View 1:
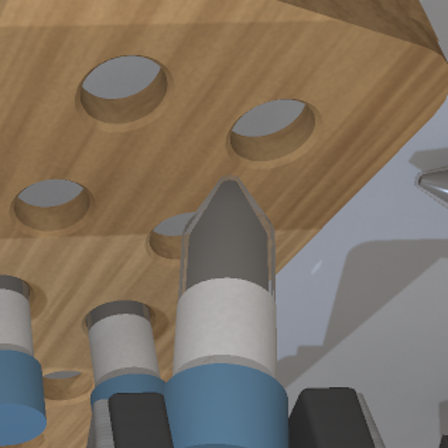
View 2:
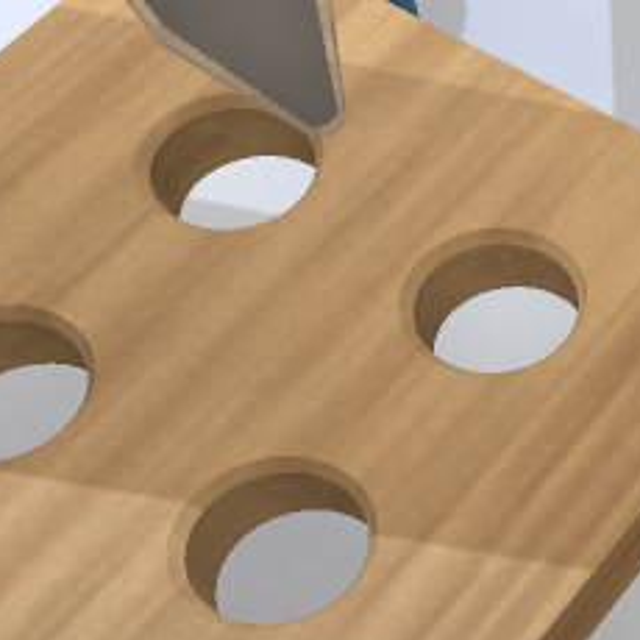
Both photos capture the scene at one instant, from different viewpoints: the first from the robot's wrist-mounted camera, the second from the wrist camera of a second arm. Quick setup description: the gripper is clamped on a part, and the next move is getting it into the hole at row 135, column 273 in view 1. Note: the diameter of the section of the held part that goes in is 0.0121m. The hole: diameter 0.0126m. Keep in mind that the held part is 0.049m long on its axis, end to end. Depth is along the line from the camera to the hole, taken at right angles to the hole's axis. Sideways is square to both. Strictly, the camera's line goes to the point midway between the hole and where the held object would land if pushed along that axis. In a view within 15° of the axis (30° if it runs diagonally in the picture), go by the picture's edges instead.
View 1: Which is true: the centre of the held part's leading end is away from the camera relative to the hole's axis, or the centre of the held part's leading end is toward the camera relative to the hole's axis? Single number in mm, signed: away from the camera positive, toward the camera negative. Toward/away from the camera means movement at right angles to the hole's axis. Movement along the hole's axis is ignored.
-7.4
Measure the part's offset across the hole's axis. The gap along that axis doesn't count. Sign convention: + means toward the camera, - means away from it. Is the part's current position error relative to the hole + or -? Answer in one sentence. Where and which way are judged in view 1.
The error is +.
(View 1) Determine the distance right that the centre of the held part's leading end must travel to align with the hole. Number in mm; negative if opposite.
7.6
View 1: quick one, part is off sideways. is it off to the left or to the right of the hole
to the left
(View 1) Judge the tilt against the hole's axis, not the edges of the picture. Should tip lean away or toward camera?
toward
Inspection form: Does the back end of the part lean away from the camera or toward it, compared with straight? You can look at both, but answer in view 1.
The back end leans 8° toward the camera.
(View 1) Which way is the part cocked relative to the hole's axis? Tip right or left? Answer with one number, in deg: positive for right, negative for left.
10
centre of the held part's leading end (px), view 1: [229, 182]
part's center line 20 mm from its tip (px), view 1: [226, 287]
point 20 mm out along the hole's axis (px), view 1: [303, 234]
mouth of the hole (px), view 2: [493, 300]
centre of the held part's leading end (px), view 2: [326, 123]
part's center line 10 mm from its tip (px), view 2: [246, 6]
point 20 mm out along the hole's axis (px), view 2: [421, 117]
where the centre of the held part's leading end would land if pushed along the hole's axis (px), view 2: [382, 241]
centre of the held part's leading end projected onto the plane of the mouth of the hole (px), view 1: [213, 119]
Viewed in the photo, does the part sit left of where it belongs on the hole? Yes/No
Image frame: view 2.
Yes
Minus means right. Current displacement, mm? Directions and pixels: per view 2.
6.0 mm
